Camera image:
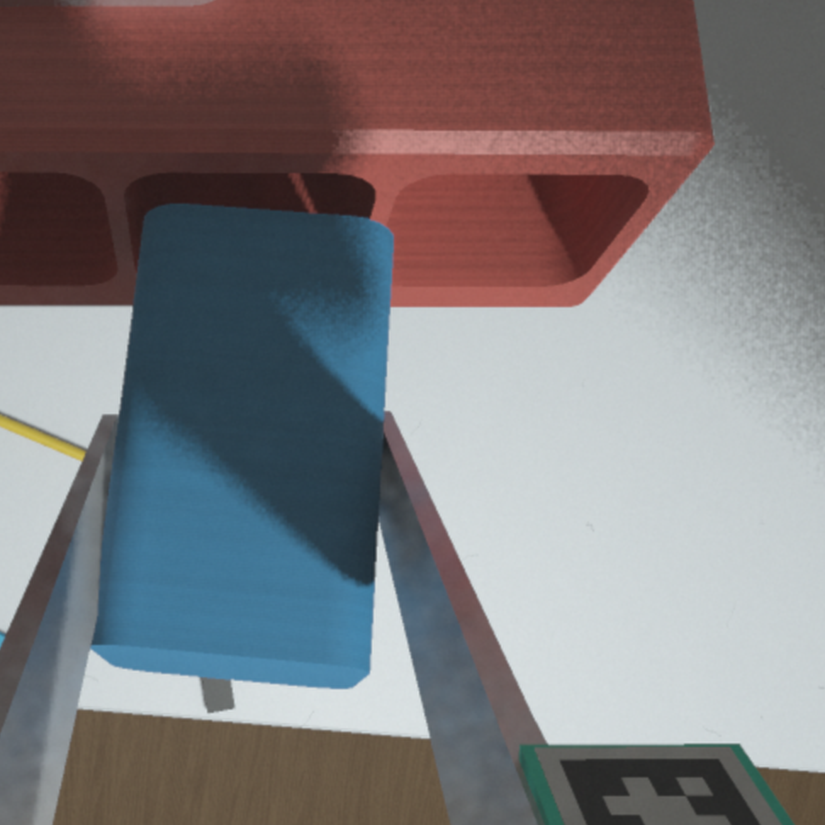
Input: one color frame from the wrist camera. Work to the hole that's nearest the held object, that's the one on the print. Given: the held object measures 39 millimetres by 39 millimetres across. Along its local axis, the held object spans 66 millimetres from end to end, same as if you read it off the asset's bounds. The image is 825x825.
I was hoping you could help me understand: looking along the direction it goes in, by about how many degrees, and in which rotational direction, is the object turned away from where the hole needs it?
2.1° counterclockwise
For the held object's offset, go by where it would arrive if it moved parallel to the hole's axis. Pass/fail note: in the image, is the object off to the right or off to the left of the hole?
Off to the right
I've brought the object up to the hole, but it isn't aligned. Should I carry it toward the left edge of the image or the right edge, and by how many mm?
The left edge, 3 mm
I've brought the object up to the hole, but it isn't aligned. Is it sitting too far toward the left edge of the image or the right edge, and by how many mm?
The right edge, 3 mm
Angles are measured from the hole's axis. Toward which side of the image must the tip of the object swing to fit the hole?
Left
